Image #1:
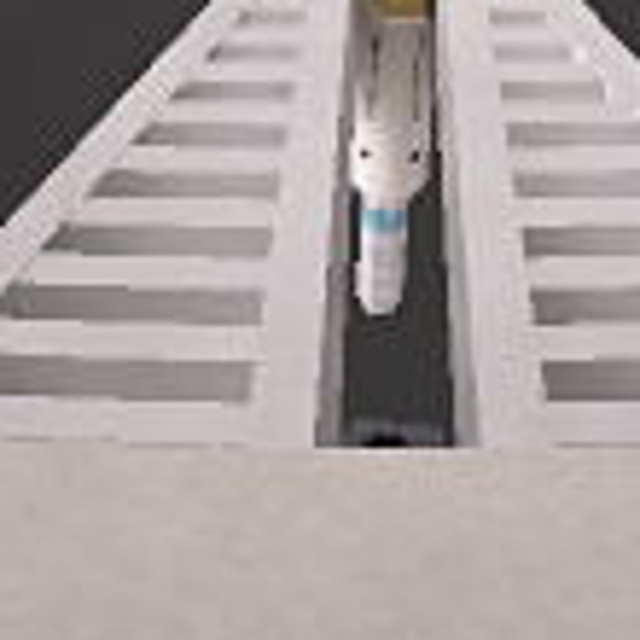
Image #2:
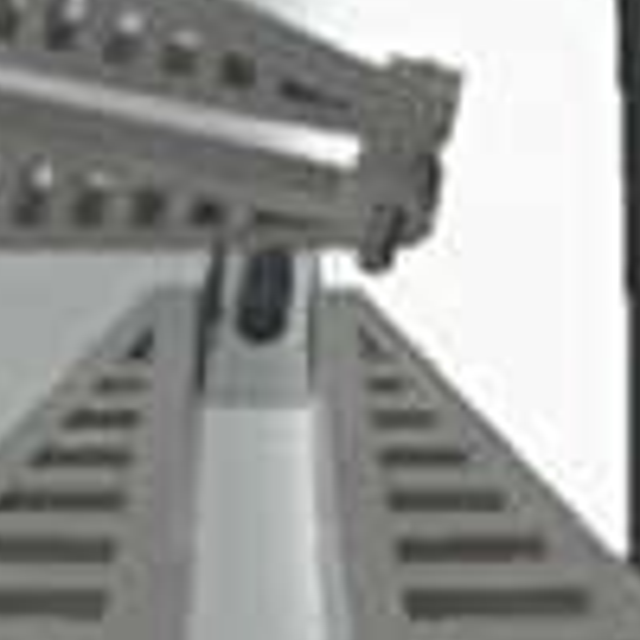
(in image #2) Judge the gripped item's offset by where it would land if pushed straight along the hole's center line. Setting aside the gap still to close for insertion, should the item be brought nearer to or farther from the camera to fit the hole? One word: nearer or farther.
nearer
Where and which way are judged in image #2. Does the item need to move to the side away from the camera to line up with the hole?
No
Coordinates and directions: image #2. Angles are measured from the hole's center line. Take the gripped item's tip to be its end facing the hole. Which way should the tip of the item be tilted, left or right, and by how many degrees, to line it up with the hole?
Right, 5 degrees
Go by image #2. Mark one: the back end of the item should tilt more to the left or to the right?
left
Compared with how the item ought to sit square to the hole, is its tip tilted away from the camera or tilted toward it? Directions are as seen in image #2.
Away from the camera
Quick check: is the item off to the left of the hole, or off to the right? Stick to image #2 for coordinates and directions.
It's off to the right.
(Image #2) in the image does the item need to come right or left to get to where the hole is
left
